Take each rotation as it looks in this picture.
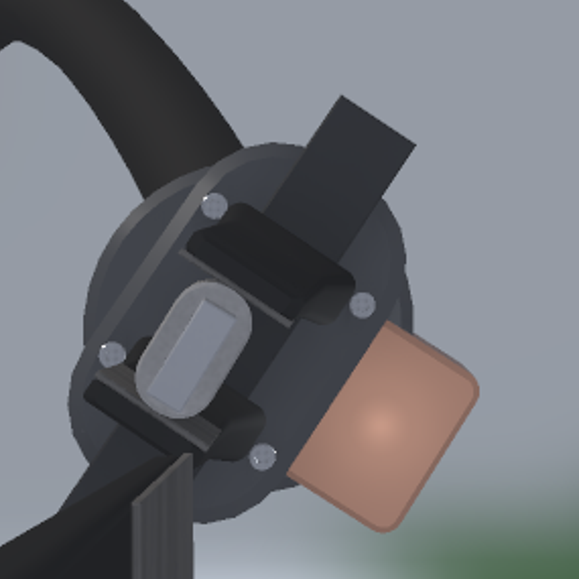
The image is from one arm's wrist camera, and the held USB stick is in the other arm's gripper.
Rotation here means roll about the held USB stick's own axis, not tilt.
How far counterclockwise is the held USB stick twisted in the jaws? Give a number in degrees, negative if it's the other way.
2.6
